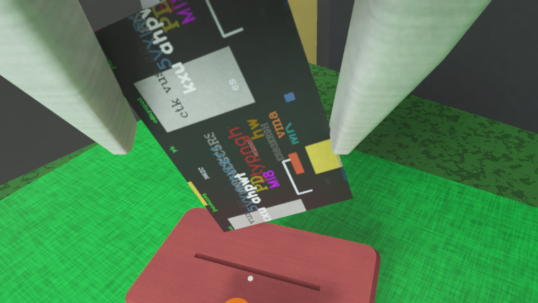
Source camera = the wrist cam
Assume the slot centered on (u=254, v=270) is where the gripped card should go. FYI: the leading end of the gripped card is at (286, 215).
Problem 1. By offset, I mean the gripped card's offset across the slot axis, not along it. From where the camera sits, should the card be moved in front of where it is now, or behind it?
in front

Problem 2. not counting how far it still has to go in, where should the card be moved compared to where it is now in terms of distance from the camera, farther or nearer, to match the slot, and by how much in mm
nearer, 8.4 mm

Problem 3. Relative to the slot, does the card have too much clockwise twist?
No.

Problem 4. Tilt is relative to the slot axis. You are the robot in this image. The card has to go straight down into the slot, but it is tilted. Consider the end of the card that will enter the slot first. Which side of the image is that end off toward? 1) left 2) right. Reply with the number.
2

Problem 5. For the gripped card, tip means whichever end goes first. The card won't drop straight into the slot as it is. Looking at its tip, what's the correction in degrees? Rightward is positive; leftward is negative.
-17.3°

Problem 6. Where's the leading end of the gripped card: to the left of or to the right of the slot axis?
Right

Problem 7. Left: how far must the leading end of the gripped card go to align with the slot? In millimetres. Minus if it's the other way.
+15.2

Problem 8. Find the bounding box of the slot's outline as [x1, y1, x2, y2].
[193, 252, 320, 291]

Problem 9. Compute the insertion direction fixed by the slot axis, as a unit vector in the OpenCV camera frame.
[0.06, 0.78, 0.62]

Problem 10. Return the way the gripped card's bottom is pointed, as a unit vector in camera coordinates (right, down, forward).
[0.36, 0.71, 0.61]

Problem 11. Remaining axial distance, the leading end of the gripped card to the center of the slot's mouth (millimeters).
21.4 mm

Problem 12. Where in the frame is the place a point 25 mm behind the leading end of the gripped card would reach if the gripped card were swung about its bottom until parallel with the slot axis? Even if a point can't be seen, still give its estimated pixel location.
(283, 166)

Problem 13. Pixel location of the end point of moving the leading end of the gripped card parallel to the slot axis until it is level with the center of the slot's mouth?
(288, 250)

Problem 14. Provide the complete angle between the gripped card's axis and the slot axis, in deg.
17.3 deg
